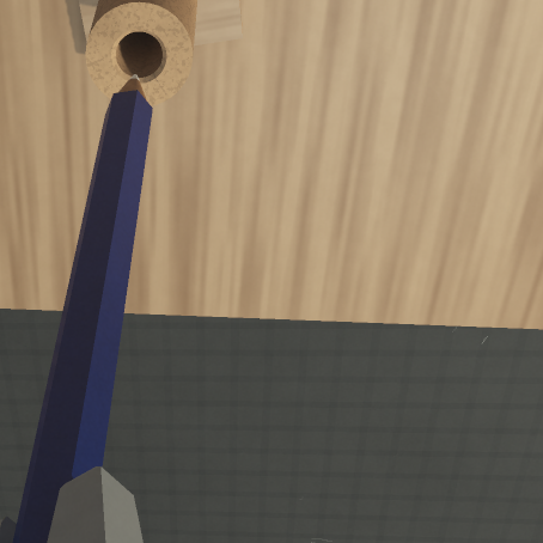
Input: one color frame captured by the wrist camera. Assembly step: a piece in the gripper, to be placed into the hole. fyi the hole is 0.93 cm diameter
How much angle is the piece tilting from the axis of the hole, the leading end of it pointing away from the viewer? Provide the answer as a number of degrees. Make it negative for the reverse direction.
0
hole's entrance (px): (138, 56)
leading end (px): (135, 76)
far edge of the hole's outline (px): (134, 79)
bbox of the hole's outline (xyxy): [115, 33, 162, 79]
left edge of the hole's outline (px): (115, 52)
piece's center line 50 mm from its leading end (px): (110, 212)
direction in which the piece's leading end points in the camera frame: [0.12, -0.67, 0.73]
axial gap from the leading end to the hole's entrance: 9 mm
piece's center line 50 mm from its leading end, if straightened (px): (110, 212)
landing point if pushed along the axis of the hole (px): (138, 56)
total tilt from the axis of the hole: 0 degrees
